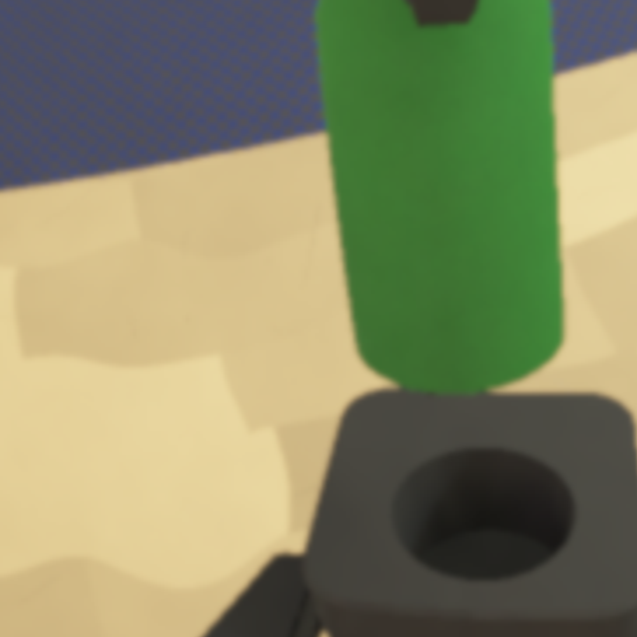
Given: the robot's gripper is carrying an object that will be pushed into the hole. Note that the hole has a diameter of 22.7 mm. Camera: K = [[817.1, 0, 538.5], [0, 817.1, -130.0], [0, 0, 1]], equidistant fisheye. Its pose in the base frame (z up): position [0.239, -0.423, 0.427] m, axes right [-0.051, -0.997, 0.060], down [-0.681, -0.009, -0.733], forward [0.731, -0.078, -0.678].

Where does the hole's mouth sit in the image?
[483, 510]

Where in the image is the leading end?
[460, 337]

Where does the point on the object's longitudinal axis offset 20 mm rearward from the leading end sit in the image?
[444, 168]

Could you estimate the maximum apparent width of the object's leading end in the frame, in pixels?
201

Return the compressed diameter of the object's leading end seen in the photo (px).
103

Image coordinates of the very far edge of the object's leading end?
[458, 291]

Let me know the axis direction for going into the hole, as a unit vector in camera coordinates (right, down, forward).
[0.00, 0.99, 0.15]

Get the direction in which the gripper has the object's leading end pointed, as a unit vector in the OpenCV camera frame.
[0.05, 1.00, 0.00]

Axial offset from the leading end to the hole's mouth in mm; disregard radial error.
29.2 mm

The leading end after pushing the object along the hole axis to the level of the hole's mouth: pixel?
[472, 497]

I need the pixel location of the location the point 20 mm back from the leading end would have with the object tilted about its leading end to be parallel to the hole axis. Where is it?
[451, 181]

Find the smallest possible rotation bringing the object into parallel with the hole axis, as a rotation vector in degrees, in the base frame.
[2, -9, -1]

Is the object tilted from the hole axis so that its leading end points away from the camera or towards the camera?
towards

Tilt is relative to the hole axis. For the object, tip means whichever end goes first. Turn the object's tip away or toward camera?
away

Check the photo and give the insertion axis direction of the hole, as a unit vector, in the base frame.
[-0.56, -0.02, -0.83]

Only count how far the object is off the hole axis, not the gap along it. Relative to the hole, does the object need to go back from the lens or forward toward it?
Forward toward the lens, 2.2 mm.

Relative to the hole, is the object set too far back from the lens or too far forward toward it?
Too far back from the lens, 2.2 mm.

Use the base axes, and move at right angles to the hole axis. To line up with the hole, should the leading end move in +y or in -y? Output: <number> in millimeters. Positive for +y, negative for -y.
-1.3

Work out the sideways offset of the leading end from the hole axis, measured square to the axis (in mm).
2.5
